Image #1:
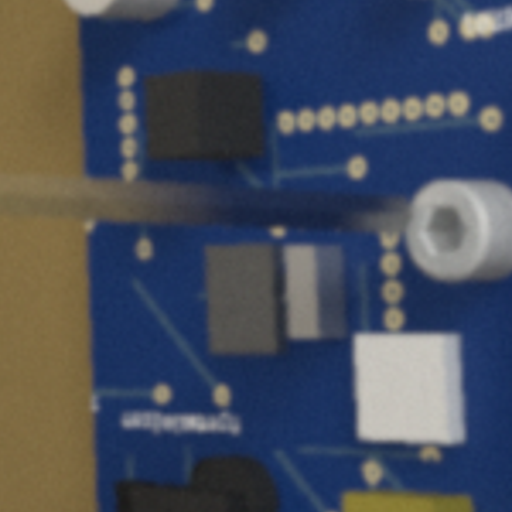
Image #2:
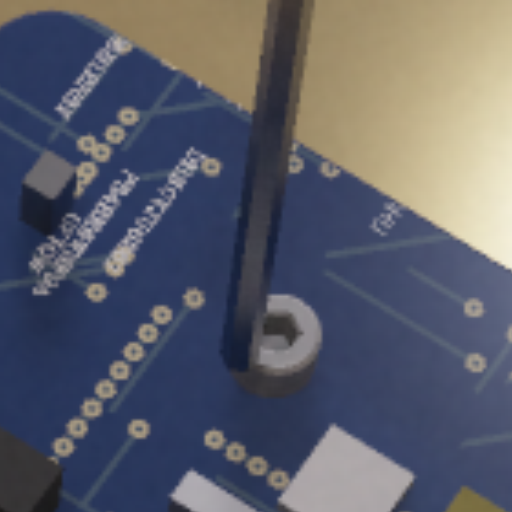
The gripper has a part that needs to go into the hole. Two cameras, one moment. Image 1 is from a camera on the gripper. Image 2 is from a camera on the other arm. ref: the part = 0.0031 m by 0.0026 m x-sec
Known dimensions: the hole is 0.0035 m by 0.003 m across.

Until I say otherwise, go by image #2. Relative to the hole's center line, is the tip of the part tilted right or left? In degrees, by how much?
Right, 1.4°
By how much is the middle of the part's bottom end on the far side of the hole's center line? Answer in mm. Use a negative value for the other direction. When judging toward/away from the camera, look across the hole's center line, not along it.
-3
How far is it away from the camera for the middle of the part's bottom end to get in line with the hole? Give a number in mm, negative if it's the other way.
3
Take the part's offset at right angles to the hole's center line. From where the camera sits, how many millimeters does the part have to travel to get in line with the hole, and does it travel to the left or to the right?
2 mm, to the right
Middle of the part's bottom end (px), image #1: [397, 215]
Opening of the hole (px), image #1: [442, 230]
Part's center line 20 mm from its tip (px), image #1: [193, 204]
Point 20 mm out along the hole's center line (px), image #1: [237, 228]
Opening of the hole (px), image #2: [277, 331]
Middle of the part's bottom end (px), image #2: [239, 356]
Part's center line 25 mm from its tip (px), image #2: [262, 200]
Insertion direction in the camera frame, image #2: [0.01, 0.38, 0.92]
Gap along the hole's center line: 0 mm
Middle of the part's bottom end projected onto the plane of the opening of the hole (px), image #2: [239, 357]
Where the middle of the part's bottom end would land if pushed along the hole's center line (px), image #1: [399, 215]
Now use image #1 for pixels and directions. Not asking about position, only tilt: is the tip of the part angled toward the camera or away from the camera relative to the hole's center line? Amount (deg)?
0.0°
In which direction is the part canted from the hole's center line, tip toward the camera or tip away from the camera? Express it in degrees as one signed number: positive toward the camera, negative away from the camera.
0.0
